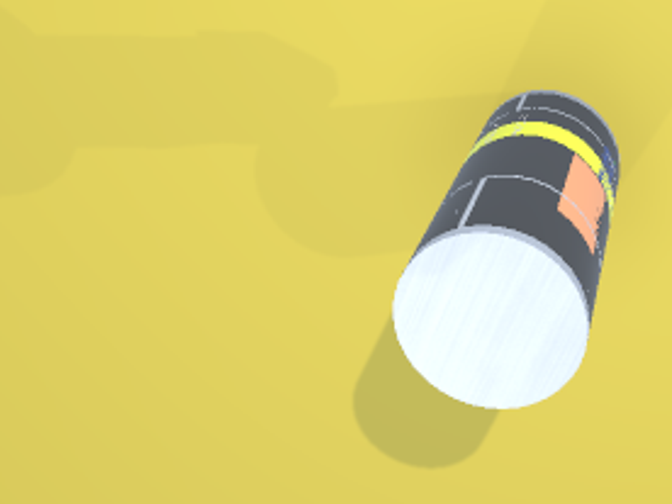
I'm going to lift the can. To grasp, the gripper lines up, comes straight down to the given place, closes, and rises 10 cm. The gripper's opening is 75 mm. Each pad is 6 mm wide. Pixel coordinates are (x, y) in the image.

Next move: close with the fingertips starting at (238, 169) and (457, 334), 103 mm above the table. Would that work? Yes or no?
No
